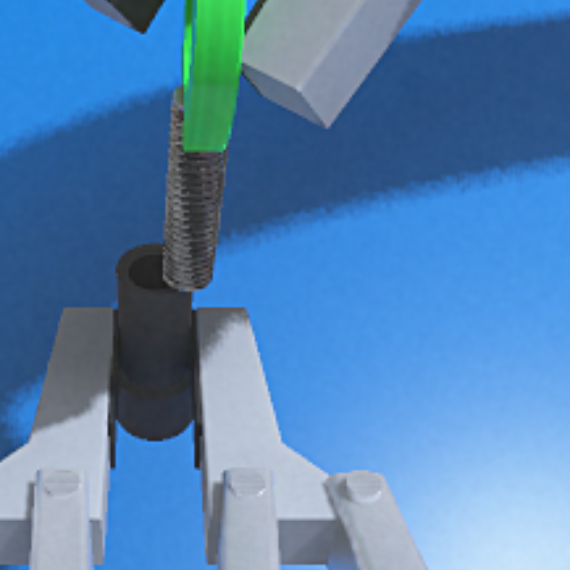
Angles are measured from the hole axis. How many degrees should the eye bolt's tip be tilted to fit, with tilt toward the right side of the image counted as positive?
2°
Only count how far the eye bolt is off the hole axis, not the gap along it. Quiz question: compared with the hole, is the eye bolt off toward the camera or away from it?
Toward it
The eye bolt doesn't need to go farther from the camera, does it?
Yes, it does.
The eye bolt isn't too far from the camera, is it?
No, it isn't.
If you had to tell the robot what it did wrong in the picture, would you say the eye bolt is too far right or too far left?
I'd say it's too far right.
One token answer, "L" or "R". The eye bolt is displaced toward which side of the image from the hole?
R
